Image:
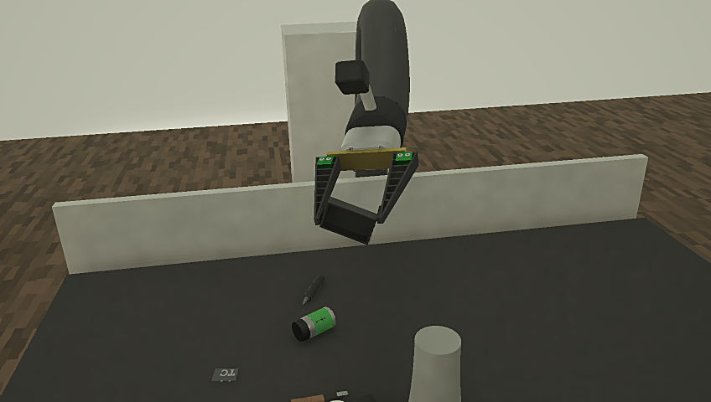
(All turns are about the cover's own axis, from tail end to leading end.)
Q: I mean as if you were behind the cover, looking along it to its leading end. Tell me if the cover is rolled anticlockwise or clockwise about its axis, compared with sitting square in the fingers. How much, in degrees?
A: anticlockwise, 24°
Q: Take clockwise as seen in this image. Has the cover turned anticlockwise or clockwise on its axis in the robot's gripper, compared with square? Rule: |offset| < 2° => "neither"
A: clockwise
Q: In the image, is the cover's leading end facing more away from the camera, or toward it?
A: toward
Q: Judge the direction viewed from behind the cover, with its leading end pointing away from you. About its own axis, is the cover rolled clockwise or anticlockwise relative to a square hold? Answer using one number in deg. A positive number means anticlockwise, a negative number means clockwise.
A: 24
